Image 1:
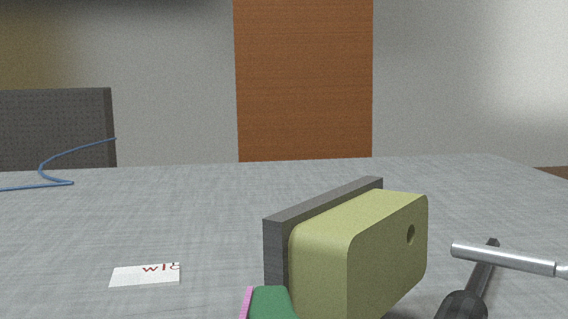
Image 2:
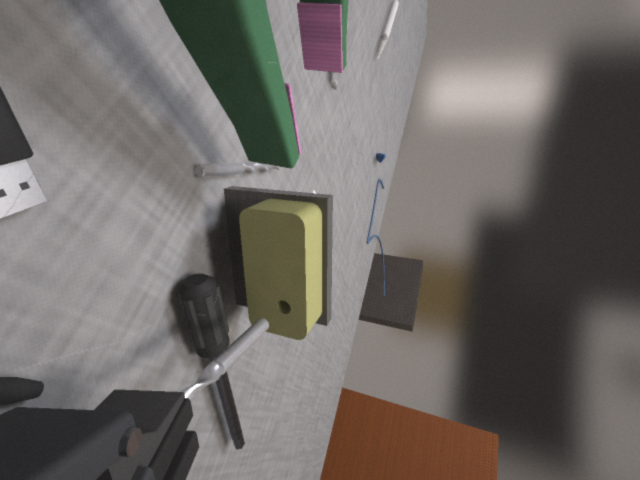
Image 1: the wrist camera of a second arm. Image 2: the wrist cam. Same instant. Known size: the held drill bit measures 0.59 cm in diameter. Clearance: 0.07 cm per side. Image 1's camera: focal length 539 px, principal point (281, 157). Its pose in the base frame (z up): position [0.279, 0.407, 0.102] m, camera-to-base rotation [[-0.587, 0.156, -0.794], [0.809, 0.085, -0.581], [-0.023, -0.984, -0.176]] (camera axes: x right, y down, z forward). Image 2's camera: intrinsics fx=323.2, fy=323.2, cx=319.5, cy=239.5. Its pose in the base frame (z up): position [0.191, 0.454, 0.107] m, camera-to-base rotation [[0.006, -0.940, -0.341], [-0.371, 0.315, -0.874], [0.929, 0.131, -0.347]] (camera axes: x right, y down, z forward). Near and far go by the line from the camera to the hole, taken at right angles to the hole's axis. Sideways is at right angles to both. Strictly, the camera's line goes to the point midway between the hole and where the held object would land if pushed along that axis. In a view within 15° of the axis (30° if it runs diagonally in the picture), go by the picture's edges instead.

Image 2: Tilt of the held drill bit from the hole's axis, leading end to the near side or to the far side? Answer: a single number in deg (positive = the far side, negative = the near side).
3.1

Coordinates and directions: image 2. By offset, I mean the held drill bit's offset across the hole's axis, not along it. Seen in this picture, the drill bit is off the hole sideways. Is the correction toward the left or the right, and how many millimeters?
Toward the right, 1.7 mm

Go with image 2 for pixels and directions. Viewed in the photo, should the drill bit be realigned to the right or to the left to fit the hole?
Right

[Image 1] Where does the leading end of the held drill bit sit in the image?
(453, 248)

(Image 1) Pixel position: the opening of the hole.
(410, 234)

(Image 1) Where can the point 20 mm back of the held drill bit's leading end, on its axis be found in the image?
(517, 260)

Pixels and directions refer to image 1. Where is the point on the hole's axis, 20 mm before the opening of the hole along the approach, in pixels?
(470, 244)

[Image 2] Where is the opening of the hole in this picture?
(283, 307)

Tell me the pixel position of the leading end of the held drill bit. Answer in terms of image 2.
(263, 323)

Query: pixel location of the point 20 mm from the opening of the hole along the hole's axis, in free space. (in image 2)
(261, 332)

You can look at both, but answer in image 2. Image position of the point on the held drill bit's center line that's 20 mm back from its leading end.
(236, 350)

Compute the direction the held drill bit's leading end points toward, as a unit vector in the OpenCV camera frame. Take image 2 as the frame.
[0.36, -0.27, 0.89]

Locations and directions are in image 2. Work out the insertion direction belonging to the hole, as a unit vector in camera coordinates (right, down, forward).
[0.37, -0.33, 0.87]

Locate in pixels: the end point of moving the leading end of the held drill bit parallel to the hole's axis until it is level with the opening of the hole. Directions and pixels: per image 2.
(279, 306)

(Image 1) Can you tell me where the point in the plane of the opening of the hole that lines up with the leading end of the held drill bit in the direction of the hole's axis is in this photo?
(410, 240)
